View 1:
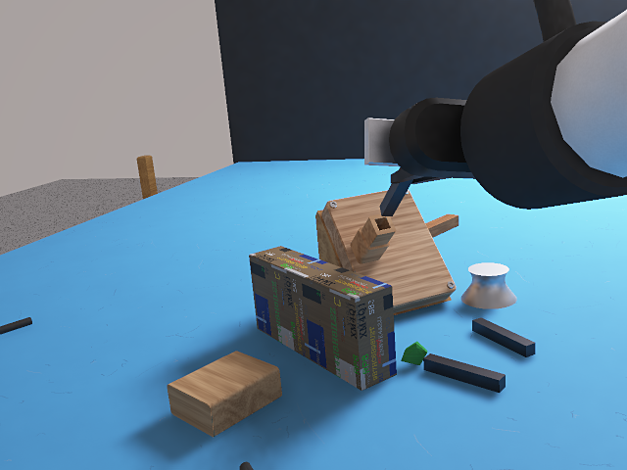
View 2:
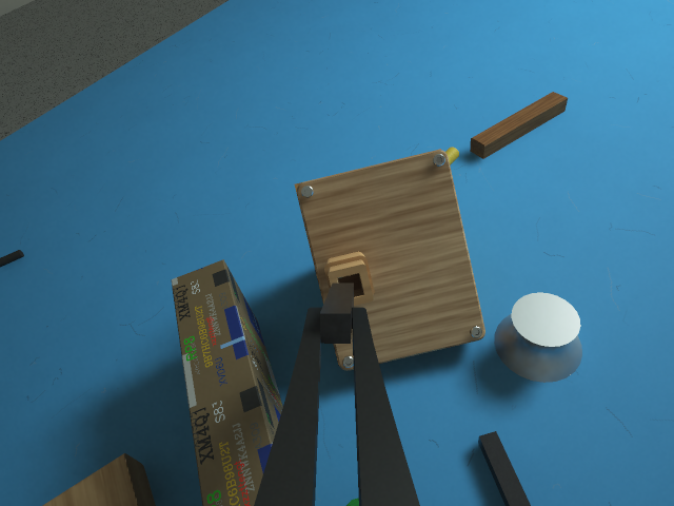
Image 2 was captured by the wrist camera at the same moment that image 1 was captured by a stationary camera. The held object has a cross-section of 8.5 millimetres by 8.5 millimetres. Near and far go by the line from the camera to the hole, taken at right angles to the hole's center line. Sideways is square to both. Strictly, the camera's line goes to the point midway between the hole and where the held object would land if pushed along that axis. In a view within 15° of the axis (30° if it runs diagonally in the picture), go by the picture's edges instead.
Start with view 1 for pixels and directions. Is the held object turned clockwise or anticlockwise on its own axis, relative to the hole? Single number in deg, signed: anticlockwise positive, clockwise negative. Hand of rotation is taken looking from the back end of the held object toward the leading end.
-13
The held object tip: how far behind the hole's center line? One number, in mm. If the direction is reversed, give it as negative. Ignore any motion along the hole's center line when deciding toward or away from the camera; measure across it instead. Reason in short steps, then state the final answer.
Leading end at (386, 211), hole at (382, 223)
Gap along the axis ≈ 17.5 mm
Pushed straight in, it lands at (378, 223)
Its miss has a component of 2.2 px toward the viewer
Scale that way ≈ 1.06 px/mm
Offset = 2.2 / 1.06 = 2.1 mm
=> -2.1
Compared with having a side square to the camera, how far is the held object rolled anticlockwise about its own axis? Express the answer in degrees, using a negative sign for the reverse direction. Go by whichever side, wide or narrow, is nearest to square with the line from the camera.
+34
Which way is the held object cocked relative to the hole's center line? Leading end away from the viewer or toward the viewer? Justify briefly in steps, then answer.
Leading end at (386, 211)
30 mm back along its center line: (398, 188)
If it were straight, that would be at (400, 187)
The difference has a component of 1.5 px toward the viewer
At about 1.11 px/mm, that's 1.5 / 1.11 = 1.4 mm
Its back end leans asin(1.4 / 30) = 3° that way, so its leading end points away from the viewer
=> away
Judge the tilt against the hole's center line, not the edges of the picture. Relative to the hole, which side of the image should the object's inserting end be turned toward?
Left
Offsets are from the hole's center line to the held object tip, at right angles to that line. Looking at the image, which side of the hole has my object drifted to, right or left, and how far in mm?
Left, 2.9 mm
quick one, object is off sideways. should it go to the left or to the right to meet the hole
to the right
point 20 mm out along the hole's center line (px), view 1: (391, 209)
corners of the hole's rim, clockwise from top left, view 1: (374, 219), (385, 217), (390, 228), (379, 230)
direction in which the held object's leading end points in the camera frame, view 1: [-0.18, 0.49, 0.85]
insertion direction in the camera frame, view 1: [-0.24, 0.51, 0.83]
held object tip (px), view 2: (343, 293)
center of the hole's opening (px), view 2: (350, 286)
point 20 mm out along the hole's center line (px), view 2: (352, 294)
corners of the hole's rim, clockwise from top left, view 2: (337, 278), (359, 273), (364, 294), (342, 300)
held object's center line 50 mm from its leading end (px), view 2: (335, 326)
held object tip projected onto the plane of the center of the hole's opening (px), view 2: (342, 286)
